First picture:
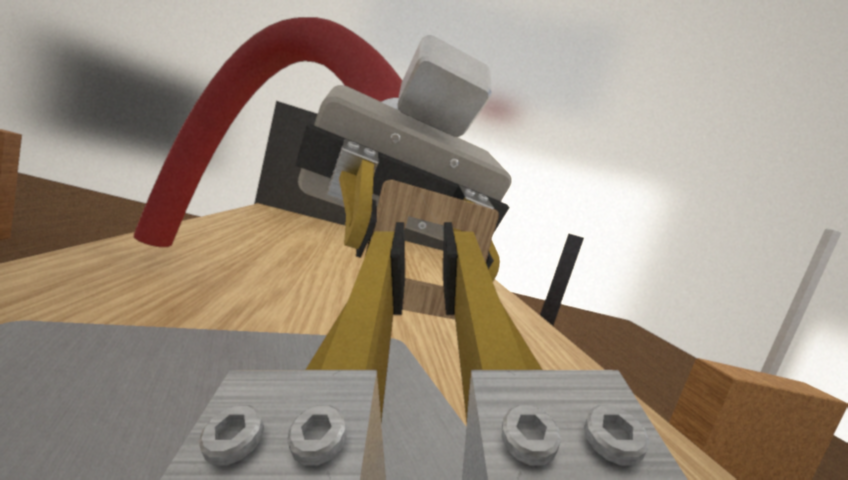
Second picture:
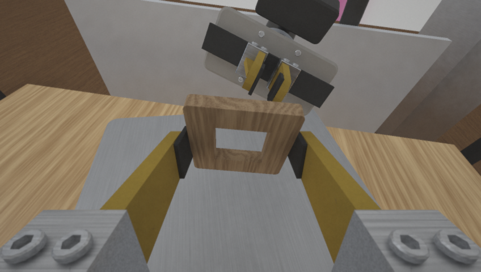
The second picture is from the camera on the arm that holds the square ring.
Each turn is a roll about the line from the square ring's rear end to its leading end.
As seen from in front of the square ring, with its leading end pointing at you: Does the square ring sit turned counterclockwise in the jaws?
yes
